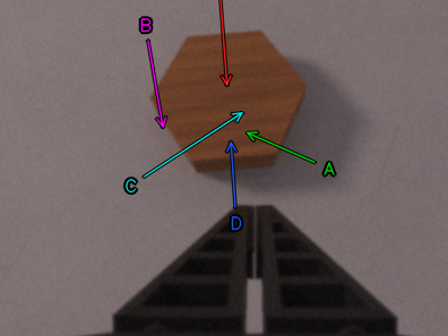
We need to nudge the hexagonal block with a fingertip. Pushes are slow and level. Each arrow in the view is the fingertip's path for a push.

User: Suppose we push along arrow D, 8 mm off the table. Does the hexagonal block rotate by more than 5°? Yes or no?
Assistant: No
